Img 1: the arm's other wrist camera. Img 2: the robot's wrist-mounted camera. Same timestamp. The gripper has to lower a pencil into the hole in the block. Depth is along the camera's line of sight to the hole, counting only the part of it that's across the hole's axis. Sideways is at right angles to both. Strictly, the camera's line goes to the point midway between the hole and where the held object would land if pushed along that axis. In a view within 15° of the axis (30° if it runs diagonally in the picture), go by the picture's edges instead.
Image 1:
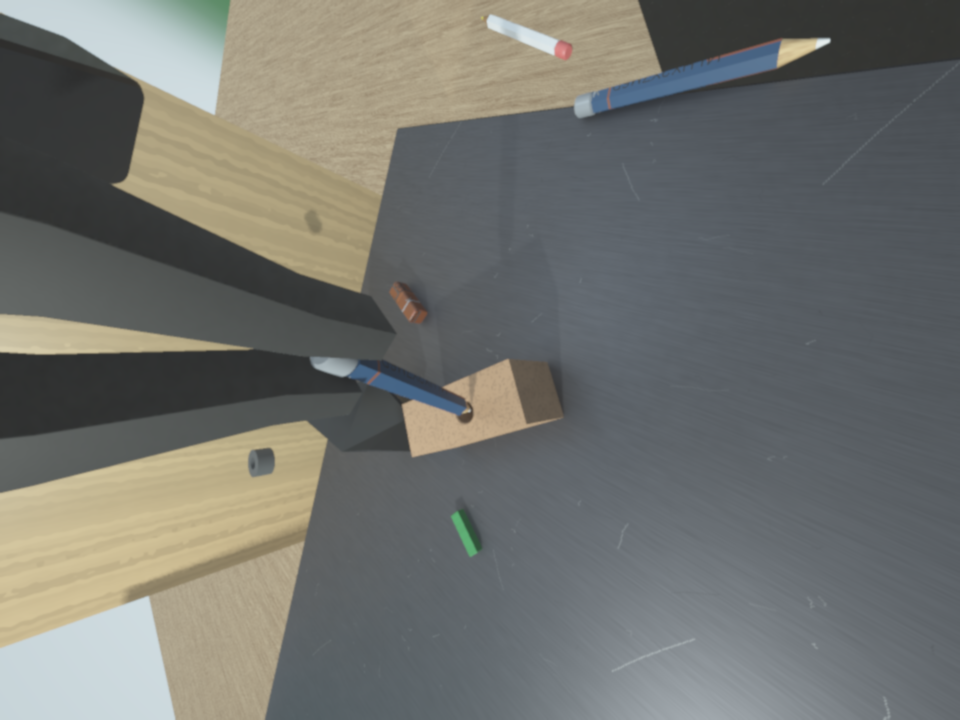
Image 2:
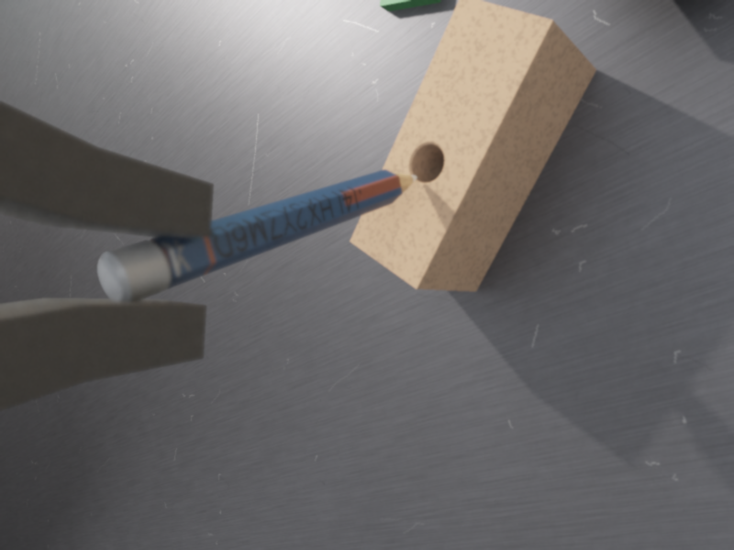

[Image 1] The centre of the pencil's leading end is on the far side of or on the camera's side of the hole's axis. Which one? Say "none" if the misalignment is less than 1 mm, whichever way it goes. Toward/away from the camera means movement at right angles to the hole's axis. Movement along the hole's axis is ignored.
camera's side
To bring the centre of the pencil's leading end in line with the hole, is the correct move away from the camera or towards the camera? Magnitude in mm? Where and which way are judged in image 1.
5.1 mm away
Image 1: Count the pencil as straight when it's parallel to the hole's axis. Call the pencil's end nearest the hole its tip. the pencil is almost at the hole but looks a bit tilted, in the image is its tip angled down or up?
its tip is angled down.
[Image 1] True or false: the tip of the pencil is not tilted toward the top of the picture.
True
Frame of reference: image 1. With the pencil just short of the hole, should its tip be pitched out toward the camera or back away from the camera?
Out toward the camera
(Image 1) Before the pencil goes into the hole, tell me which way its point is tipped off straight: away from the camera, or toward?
Away
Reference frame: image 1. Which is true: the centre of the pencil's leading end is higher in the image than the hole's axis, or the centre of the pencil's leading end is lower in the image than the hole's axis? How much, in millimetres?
0.6 mm higher
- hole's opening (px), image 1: [464, 411]
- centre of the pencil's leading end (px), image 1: [469, 410]
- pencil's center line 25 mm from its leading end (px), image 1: [446, 400]
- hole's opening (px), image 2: [426, 163]
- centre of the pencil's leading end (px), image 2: [415, 177]
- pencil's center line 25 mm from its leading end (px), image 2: [364, 194]
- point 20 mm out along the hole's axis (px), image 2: [387, 148]
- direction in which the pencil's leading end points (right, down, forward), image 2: [0.62, -0.32, 0.72]
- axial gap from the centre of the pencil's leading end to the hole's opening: 1.5 mm
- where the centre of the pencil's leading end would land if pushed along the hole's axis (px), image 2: [418, 178]
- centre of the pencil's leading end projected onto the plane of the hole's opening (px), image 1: [471, 410]
